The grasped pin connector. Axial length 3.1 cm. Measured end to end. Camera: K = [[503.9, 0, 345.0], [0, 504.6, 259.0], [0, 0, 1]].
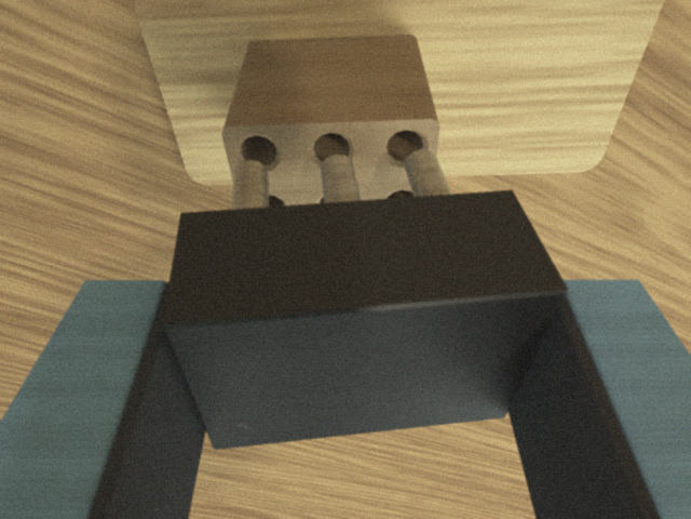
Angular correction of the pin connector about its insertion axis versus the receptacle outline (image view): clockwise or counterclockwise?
counterclockwise

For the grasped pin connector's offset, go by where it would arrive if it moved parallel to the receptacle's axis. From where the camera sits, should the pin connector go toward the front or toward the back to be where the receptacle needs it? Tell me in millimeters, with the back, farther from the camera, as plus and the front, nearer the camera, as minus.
+4.7 mm

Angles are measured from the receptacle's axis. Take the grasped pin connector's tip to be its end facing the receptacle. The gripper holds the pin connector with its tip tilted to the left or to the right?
The tip is tilted to the left.

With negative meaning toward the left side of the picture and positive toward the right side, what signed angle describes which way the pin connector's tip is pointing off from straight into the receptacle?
-6.2°
